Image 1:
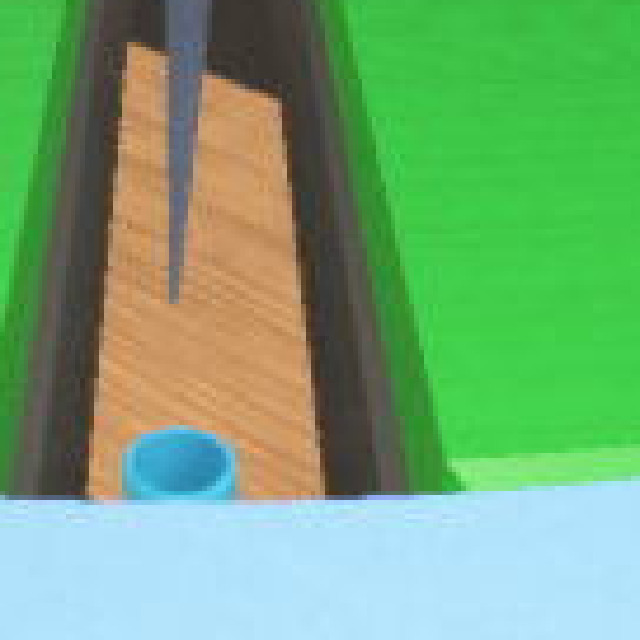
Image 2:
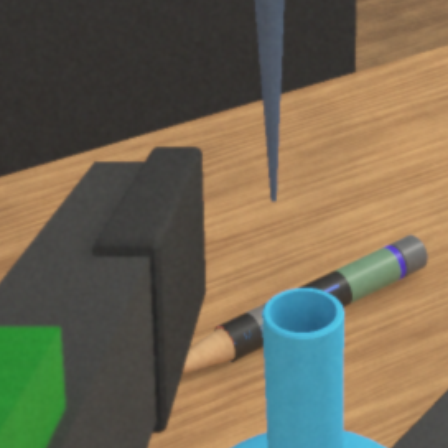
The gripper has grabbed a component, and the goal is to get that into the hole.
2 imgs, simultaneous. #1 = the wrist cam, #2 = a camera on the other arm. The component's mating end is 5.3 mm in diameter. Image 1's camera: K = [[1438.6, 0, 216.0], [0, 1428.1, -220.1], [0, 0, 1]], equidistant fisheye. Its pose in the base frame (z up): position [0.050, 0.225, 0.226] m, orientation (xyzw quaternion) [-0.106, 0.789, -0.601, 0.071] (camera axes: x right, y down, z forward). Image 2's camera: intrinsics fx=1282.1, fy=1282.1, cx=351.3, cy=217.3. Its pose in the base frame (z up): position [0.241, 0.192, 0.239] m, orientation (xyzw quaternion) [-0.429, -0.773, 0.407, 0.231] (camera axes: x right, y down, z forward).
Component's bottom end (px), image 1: [174, 299]
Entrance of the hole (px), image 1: [180, 461]
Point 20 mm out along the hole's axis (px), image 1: [180, 346]
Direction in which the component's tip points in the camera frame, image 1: [-0.05, 0.96, 0.26]
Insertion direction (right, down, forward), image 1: [-0.02, 0.96, 0.27]
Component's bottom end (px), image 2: [273, 200]
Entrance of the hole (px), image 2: [303, 311]
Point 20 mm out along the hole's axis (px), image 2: [301, 221]
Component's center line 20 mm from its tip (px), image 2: [271, 96]
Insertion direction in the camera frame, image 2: [-0.01, 0.83, 0.56]
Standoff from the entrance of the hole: 23.9 mm
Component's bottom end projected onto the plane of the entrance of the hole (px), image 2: [277, 309]
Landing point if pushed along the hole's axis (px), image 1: [174, 438]

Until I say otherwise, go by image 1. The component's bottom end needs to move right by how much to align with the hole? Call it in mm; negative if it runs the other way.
0.8

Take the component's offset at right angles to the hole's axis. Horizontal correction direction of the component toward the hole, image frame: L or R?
R

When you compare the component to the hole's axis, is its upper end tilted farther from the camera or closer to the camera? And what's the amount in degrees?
0°

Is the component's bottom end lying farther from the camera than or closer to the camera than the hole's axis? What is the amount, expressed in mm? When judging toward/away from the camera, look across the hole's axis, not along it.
4.7 mm farther

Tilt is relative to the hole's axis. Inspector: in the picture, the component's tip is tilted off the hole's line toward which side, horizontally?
Left

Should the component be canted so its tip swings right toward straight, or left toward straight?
Right
